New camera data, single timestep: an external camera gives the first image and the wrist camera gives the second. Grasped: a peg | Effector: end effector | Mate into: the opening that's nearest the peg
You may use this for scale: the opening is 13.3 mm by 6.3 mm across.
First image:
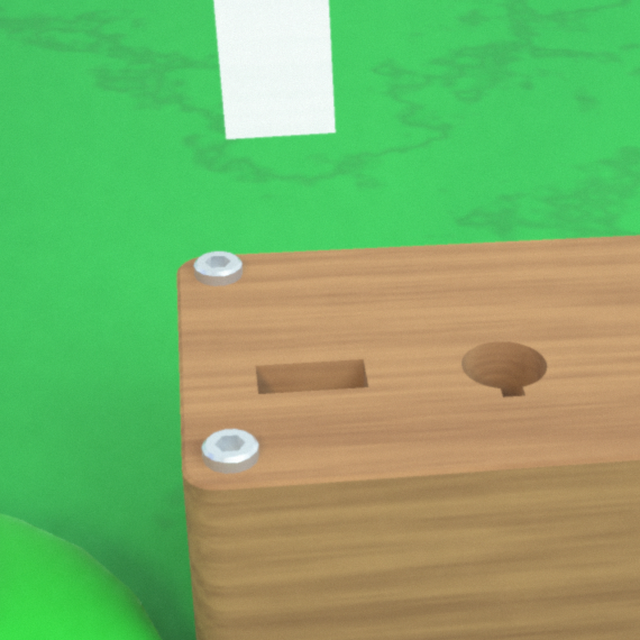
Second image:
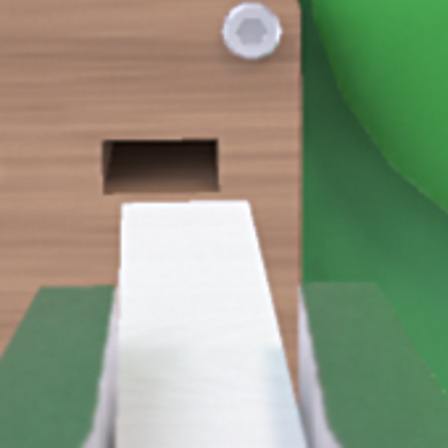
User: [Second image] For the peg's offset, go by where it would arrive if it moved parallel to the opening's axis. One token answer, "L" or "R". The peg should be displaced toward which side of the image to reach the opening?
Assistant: L
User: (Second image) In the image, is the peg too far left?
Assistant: No
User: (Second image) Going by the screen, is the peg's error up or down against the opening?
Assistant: The error is up on the screen.
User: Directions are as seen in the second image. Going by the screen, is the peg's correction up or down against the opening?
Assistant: The correction is down on the screen.
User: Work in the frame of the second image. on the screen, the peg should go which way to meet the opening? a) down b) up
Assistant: a
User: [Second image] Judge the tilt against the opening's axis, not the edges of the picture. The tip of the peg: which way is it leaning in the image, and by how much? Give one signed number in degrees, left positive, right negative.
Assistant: 2°
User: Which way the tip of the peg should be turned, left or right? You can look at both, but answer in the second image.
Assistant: It should be turned to the right.
